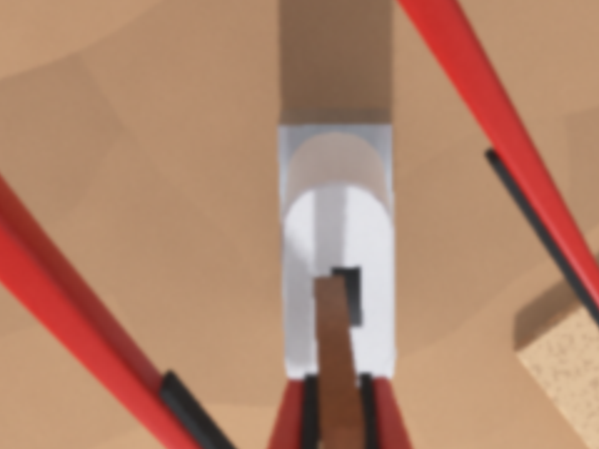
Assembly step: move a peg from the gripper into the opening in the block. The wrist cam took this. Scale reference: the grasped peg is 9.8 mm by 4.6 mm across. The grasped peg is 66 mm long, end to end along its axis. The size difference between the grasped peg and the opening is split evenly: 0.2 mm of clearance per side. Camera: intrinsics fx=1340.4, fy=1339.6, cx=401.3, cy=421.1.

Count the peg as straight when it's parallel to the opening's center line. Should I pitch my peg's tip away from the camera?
No.
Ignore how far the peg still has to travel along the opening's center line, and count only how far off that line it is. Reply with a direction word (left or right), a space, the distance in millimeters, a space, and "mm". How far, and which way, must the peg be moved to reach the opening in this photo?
right 3 mm
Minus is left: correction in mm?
3 mm
